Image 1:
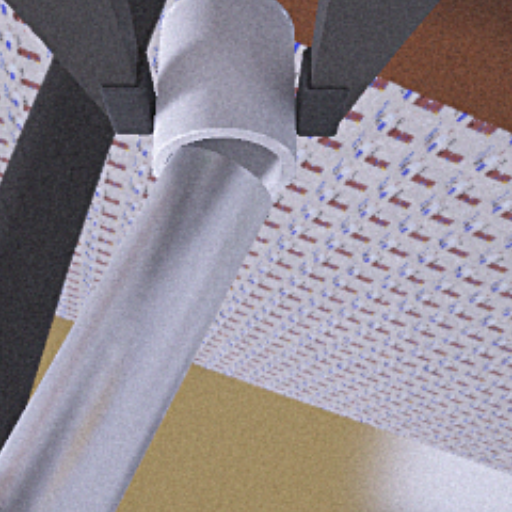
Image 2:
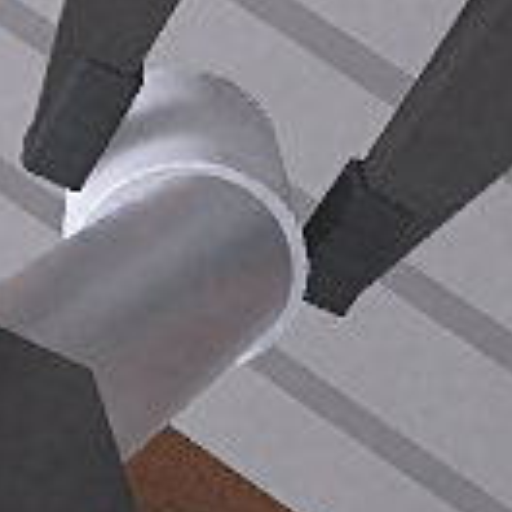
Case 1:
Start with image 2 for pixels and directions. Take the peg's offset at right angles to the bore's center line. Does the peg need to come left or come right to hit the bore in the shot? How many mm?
Left, 2.0 mm
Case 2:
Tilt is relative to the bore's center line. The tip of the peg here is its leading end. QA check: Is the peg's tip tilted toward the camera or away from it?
The tip is tilted 13° away from the camera.
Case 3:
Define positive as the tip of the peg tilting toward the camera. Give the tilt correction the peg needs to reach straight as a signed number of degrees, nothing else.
13
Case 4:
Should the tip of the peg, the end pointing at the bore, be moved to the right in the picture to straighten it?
No
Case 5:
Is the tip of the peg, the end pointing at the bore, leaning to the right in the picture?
Yes
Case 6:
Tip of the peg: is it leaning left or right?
Right.
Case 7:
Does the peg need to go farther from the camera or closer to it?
Farther from the camera, by 3.3 mm.
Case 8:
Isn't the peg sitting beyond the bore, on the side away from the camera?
No
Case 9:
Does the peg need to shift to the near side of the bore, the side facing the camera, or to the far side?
far
